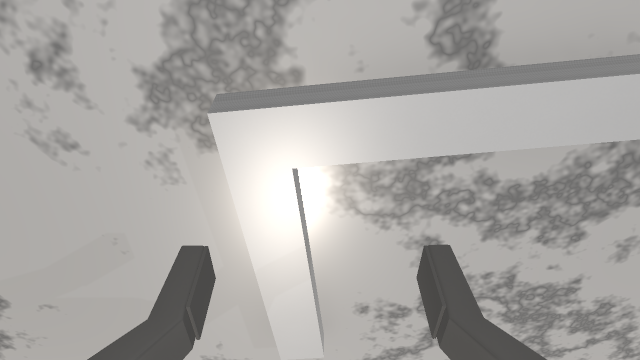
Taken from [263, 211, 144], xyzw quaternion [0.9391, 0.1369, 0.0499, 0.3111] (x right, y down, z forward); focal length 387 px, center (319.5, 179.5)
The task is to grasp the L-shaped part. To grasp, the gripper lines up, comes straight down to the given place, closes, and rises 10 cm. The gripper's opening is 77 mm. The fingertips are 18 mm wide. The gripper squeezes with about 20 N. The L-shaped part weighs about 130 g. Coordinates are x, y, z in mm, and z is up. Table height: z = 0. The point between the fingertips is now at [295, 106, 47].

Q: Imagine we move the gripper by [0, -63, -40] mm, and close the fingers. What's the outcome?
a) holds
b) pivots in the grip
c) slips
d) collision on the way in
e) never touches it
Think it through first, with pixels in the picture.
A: Open fingertips: [214, 279] and [354, 279]
Their height above the table: 6 mm
Way in: clear.
The fingers overlap it by 11 mm from their tips.
Width at the pads: 27 mm
Once gripped, the pads press on it head-on.
Weight: about 130 g
Center of mass: [349, 201], 65 mm horizontally from the middle of where it's gripped
The pads can hold that.
Answer: a

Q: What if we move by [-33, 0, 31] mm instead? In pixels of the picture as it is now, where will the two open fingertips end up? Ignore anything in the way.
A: [75, 323] and [340, 322]

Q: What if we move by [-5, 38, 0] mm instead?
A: [210, 178] and [457, 178]
